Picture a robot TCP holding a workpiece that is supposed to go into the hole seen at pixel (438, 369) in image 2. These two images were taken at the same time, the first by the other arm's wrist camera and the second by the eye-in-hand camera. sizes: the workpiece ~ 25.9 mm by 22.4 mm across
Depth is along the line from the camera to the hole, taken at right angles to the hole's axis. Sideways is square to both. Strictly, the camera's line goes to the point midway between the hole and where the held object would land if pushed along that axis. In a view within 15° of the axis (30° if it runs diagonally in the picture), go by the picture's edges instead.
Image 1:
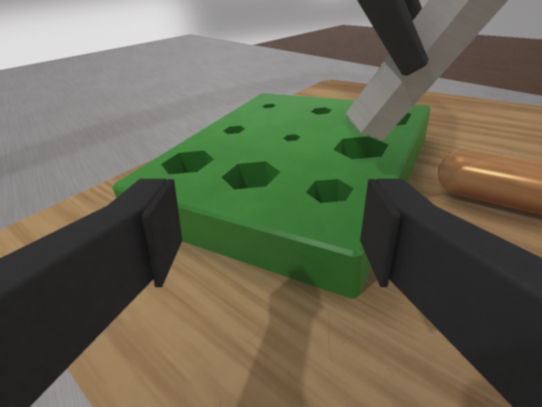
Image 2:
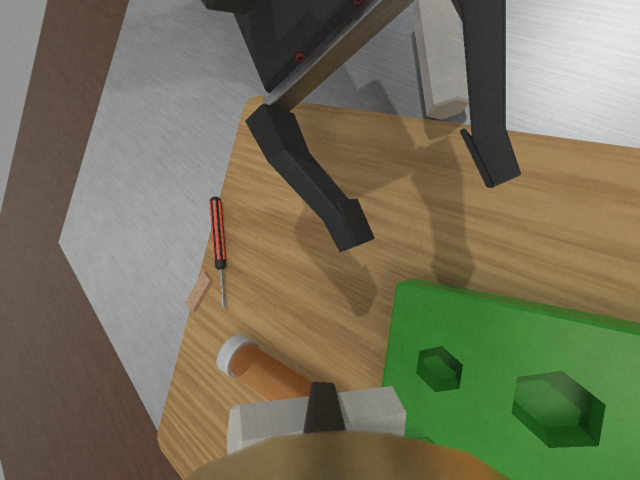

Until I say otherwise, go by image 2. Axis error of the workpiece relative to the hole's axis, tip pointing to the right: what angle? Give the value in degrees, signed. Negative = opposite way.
31
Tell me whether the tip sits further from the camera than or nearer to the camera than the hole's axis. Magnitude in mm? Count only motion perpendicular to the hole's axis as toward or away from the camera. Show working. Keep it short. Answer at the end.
Image 2: tip at [390, 412], hole at [438, 369]
Image 1: tip at [366, 122], hole at [329, 190]
Let g be the gap along the axis, d the offset away from image 2's camera, and s the offset to the right in image 2
s ≈ -8.2 mm
In image 2 it looks 30.0 mm out along the axis: 0.38 g + 0.92 d + 0.05 s = 30.0
In image 1 it looks 34.3 mm out along the axis: 0.84 g + 0.41 d + 0.35 s = 34.3
Solving: g = 35.2 mm, d = 18.5 mm
Answer: 18.5 mm further
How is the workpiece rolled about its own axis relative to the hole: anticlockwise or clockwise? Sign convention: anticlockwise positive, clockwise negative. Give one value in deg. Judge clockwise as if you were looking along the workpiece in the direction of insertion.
4
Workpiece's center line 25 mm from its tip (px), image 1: [398, 82]
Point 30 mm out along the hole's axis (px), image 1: [330, 140]
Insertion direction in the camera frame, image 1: [0.09, 0.82, 0.57]
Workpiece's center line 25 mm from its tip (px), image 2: [346, 420]
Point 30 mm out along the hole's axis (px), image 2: [427, 390]
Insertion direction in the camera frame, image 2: [0.53, 0.03, 0.85]
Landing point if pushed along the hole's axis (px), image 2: [410, 384]
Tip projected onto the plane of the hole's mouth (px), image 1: [362, 182]
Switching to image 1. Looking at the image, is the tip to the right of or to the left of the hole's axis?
Right
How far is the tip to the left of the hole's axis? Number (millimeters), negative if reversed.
-17.7
